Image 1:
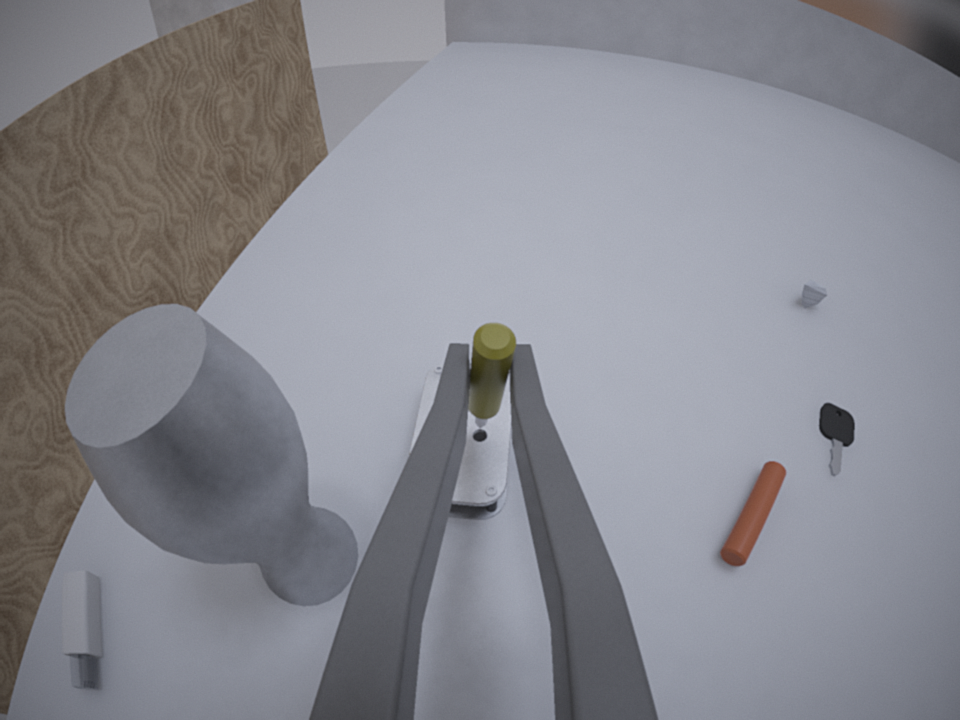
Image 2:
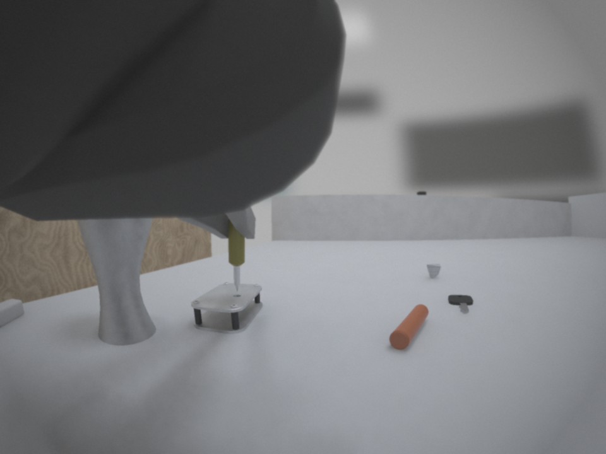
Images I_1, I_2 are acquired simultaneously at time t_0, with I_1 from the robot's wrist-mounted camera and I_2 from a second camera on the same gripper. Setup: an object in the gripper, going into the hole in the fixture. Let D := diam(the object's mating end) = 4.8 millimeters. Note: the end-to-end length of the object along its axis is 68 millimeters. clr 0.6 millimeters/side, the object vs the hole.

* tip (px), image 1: [479, 427]
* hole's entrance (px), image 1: [479, 435]
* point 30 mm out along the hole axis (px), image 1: [478, 391]
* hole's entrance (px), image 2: [236, 295]
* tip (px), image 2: [237, 291]
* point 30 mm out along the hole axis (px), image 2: [235, 256]
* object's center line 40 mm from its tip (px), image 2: [236, 239]
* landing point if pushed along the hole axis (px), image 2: [237, 295]
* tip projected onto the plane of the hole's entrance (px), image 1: [480, 431]

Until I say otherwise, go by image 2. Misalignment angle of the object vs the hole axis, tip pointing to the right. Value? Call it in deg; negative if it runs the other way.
-1

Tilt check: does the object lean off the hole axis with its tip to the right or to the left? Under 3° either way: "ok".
ok

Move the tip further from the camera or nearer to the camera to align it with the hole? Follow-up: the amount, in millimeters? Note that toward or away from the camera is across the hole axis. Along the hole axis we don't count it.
nearer, 2 mm

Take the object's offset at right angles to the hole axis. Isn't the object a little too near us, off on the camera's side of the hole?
No

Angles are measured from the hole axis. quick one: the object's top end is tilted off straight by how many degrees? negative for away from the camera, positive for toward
+12°

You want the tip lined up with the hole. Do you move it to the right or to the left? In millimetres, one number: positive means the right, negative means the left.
0

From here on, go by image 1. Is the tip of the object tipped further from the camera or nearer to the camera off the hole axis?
further
